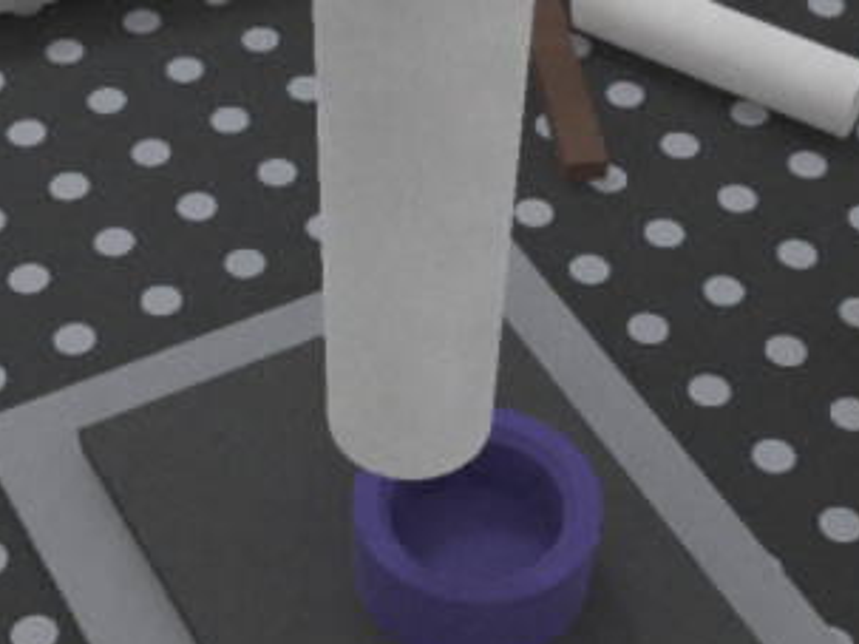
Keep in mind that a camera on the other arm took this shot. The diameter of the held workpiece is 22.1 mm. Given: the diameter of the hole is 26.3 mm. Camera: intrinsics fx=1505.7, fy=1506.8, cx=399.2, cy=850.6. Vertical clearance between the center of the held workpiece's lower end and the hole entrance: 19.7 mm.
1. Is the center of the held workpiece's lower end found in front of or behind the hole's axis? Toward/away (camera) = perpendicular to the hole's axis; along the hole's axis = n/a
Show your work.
Lower end at (409, 415), hole at (477, 500)
Gap along the axis ≈ 19.7 mm
Pushed straight in, it lands at (406, 511)
Its miss has a component of 14.9 px toward the viewer
Scale that way ≈ 5.36 px/mm
Offset = 14.9 / 5.36 = 2.8 mm
So: in front
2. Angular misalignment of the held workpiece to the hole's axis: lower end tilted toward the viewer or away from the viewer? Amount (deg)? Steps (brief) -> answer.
Lower end at (409, 415)
50 mm back along its center line: (420, 78)
If it were straight, that would be at (421, 78)
The difference has a component of 0.5 px toward the viewer
At about 6.26 px/mm, that's 0.5 / 6.26 = 0.1 mm
Its tail end leans asin(0.1 / 50) = 0° that way
So: 0°
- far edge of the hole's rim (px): (481, 432)
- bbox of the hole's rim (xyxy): [389, 432, 565, 572]
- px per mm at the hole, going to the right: 6.8
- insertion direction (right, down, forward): [-0.02, 0.45, 0.89]
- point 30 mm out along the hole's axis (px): (492, 348)
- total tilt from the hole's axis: 0°
